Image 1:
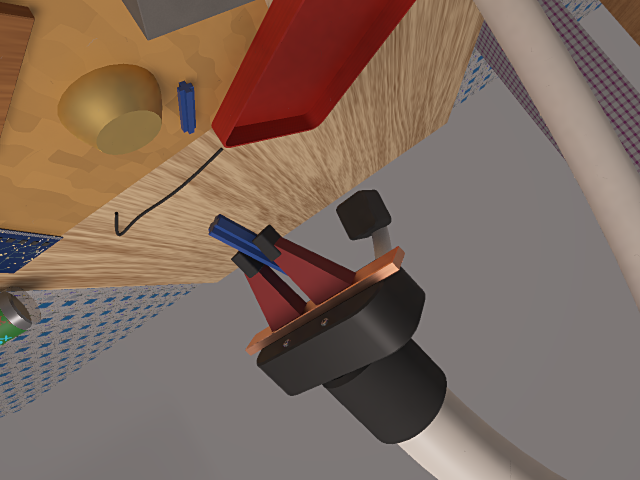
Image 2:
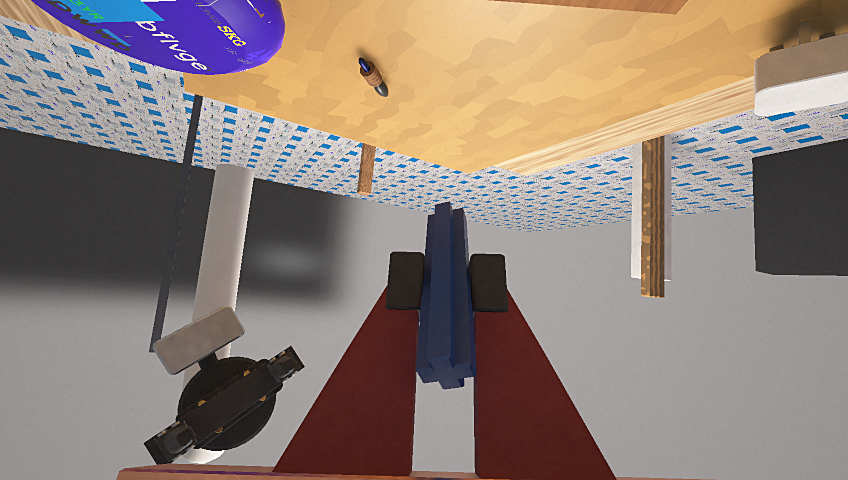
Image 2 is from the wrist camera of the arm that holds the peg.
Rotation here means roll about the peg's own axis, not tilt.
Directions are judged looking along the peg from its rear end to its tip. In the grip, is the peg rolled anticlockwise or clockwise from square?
Anticlockwise

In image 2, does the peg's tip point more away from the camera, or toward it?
Away
